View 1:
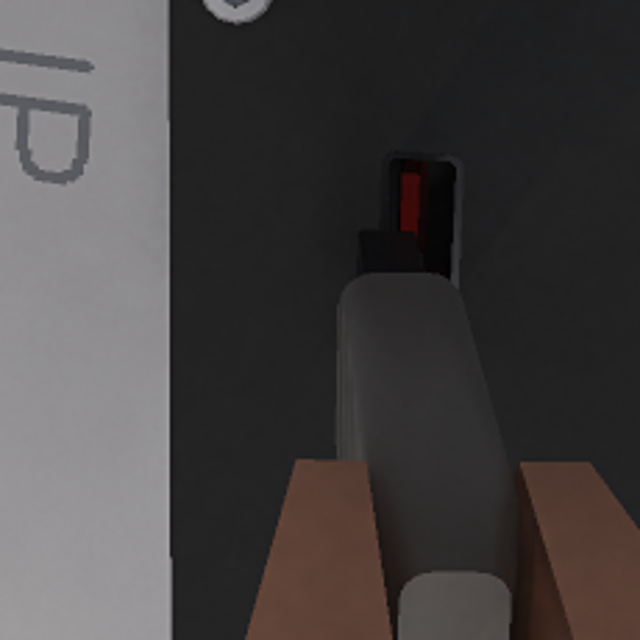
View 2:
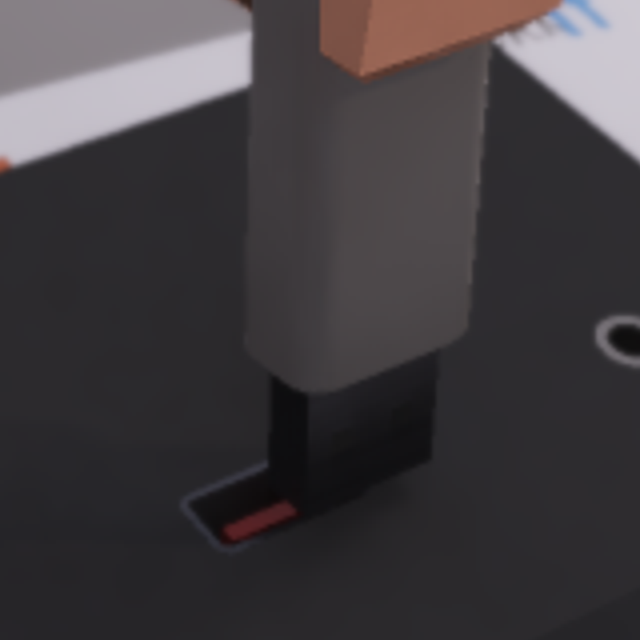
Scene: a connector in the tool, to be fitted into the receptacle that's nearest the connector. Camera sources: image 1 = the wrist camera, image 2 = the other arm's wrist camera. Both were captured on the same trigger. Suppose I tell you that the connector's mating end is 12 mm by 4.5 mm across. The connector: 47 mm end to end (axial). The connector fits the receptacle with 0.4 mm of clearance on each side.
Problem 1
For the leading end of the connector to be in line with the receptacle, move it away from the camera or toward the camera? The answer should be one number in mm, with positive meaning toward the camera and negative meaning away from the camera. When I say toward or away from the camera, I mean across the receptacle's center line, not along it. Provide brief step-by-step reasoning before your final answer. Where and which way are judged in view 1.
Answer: View 1: tip at [384, 300], receptacle at [419, 236]
View 2: tip at [349, 474], receptacle at [275, 495]
Let g be the gap along the axis, d the offset away from view 1's camera, and s the offset to the right in view 1
s ≈ -1.6 mm
In view 1 it looks 5.5 mm out along the axis: 0.38 g + 0.93 d + 0.01 s = 5.5
In view 2 it looks 2.6 mm out along the axis: 0.7 g + 0.4 d + 0.6 s = 2.6
Solving: g = 2.2 mm, d = 5.0 mm
Answer: 5.0

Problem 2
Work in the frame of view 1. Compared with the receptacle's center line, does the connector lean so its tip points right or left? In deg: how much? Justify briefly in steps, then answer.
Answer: Tip at [384, 300]
30 mm back along its center line: [421, 497]
If it were straight, that would be at [339, 490]
The difference has a component of 81.8 px right
At about 15.92 px/mm, that's 81.8 / 15.92 = 5.1 mm
Its tail end leans asin(5.1 / 30) = 10° that way, so its tip points left
Answer: Left, 10°
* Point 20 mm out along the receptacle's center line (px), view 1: [396, 344]
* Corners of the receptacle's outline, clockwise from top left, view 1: [388, 157], [456, 161], [449, 313], [383, 308]
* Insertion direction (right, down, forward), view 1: [0.19, -0.30, 0.94]
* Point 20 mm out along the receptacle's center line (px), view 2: [310, 295]
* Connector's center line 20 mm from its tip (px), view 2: [361, 244]
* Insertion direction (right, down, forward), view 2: [-0.05, 0.76, 0.65]
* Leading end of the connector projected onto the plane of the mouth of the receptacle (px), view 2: [345, 494]
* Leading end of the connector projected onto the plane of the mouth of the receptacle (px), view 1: [386, 289]
